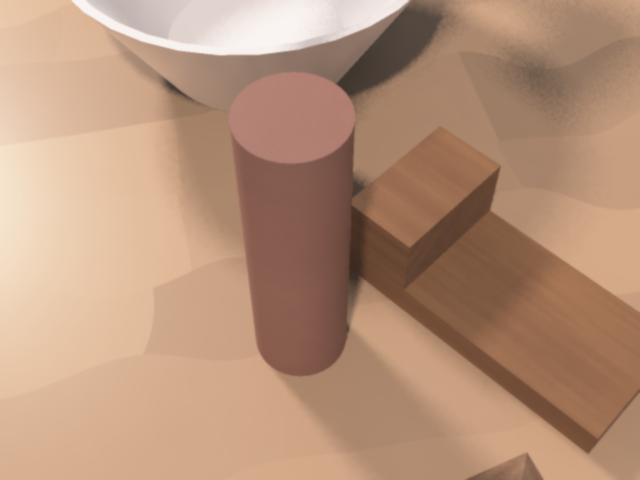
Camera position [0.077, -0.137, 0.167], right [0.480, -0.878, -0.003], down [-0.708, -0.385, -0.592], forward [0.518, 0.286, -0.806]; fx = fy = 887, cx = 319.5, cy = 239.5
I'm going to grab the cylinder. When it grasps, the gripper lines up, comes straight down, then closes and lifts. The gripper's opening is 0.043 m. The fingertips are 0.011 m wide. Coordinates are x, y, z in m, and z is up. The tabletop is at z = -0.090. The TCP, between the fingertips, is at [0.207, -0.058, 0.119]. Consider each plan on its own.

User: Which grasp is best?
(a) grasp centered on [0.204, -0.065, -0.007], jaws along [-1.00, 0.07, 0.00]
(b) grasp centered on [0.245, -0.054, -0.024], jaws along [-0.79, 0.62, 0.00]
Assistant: (a)

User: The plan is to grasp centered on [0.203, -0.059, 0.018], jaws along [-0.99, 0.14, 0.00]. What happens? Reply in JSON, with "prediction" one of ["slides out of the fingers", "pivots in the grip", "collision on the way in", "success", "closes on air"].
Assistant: {"prediction": "closes on air"}

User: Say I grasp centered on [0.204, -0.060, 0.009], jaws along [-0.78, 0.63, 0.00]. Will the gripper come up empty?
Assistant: No

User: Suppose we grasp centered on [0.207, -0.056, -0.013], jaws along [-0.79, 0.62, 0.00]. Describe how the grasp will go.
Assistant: It's held firmly, and lifts cleanly.

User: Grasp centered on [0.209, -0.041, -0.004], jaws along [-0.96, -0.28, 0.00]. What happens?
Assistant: A finger catches its edge, and pushes it aside.
